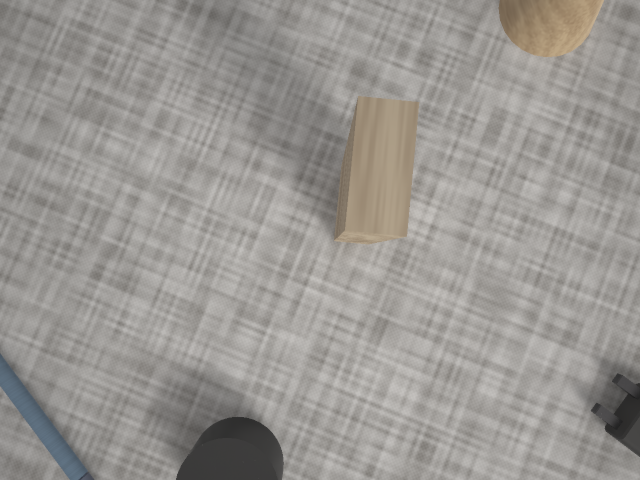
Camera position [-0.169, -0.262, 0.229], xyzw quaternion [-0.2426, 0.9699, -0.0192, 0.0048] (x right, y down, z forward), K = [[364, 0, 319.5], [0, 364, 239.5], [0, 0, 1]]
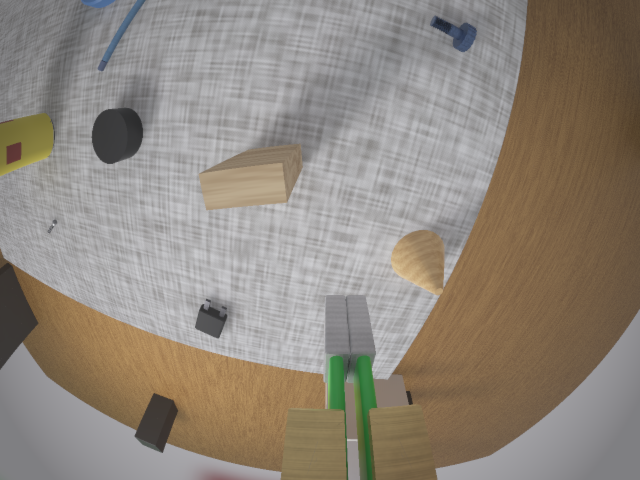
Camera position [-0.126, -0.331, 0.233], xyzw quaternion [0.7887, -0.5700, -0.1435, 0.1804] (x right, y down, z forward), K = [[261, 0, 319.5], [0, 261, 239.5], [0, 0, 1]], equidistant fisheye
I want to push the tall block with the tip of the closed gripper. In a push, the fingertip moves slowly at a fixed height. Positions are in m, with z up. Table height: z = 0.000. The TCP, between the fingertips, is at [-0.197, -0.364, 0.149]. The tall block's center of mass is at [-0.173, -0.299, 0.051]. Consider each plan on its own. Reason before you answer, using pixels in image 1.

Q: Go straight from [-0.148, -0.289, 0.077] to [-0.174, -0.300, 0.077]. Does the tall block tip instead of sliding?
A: Center of mass: [364, 190]
Path: [307, 173] to [374, 179]
The push is 0.077 m up, and the edge of the base is 0.011 m past the center of mass.
Tipping takes table friction over about 0.1, and most tables have more.
Answer: Yes

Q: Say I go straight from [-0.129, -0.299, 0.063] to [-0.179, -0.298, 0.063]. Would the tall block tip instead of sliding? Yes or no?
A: Center of mass: [364, 190]
Path: [282, 143] to [376, 195]
The push is 0.063 m up, and the edge of the base is 0.012 m past the center of mass.
Tipping takes table friction over about 0.2, and most tables have more.
Answer: Yes
